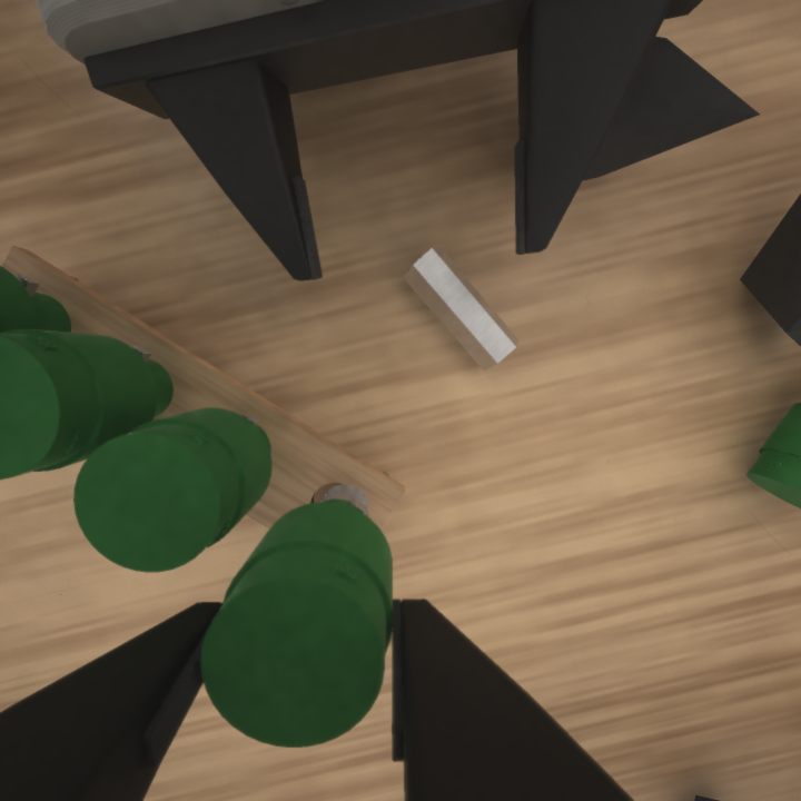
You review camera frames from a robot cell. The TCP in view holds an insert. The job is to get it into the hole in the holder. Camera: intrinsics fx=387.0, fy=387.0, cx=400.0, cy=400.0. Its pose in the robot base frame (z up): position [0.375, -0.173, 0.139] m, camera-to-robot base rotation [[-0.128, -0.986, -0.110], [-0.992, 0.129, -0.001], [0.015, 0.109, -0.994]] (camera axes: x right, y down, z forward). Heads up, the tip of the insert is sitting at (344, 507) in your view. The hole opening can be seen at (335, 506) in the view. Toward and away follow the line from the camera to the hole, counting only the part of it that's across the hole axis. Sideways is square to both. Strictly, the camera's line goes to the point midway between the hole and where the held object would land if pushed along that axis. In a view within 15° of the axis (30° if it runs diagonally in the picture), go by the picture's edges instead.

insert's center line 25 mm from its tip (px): (332, 544)
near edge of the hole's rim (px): (343, 484)
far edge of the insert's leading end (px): (337, 528)
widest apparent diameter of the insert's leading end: 46 px
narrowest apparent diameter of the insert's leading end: 44 px
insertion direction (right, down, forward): [-0.02, -0.11, 0.99]
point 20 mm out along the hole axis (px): (323, 535)
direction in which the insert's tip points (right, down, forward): [-0.02, -0.10, 0.99]
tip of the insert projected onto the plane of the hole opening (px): (345, 507)
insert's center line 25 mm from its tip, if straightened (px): (332, 544)

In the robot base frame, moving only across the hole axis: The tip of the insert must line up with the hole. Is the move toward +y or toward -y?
+y

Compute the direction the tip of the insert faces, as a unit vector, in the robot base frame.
[-0.01, 0.00, -1.00]

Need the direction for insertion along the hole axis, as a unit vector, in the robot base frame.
[0.00, 0.00, -1.00]

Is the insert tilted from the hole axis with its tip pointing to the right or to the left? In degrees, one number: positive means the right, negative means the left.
0
